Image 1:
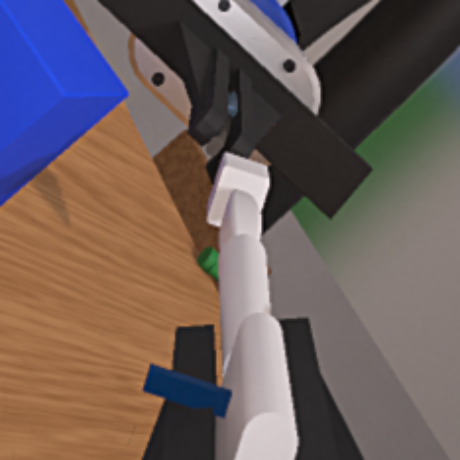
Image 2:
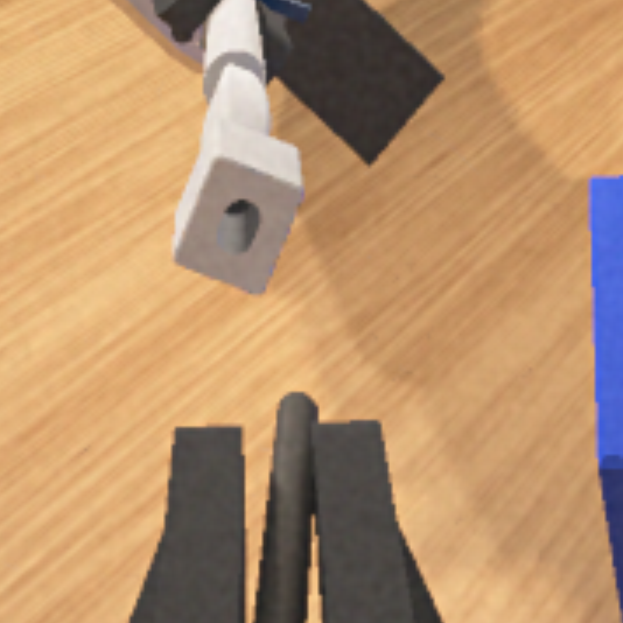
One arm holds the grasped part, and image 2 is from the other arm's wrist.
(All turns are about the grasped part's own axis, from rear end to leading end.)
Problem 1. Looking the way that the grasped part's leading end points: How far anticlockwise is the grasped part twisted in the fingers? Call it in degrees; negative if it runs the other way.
-21

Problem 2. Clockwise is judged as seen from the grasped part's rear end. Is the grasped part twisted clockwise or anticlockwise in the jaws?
Clockwise

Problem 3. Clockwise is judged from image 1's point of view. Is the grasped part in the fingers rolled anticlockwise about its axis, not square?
No

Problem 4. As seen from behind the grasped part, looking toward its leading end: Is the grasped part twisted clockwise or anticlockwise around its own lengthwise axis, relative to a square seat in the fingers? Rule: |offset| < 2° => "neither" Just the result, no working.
Clockwise
